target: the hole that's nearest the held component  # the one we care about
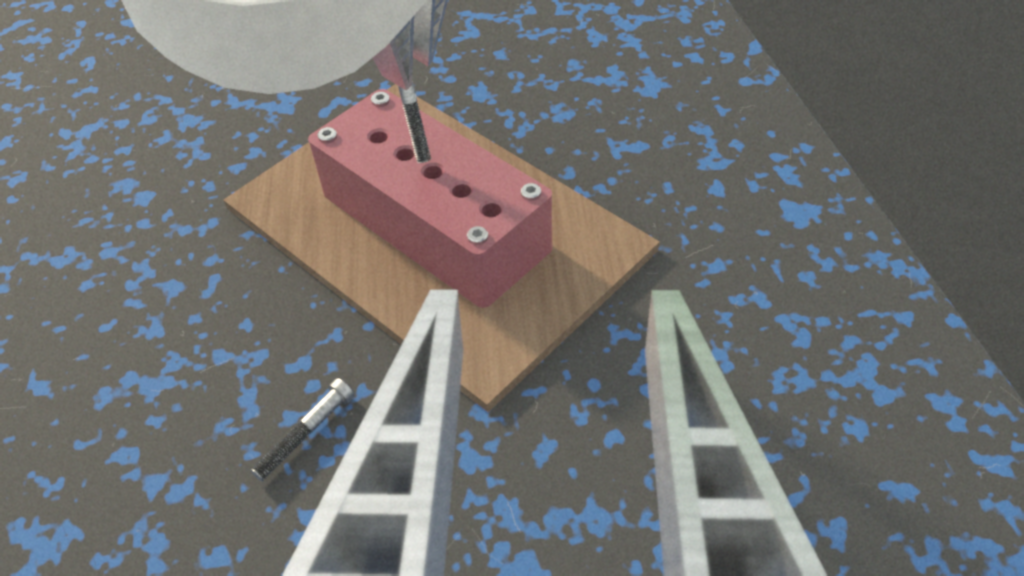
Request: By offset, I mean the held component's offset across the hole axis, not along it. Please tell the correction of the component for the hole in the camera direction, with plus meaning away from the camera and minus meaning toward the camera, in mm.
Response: -2 mm
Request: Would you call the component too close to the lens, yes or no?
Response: No
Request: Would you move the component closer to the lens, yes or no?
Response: Yes
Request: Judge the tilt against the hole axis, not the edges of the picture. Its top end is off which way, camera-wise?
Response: Away from the camera.
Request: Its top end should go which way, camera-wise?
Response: Toward the camera.
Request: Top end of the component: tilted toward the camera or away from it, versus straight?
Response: Away
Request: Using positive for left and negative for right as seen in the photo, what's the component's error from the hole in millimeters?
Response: +2 mm
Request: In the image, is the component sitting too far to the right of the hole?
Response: No
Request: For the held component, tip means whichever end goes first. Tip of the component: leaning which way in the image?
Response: Right
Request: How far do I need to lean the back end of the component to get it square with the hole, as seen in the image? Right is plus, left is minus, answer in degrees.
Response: 5°
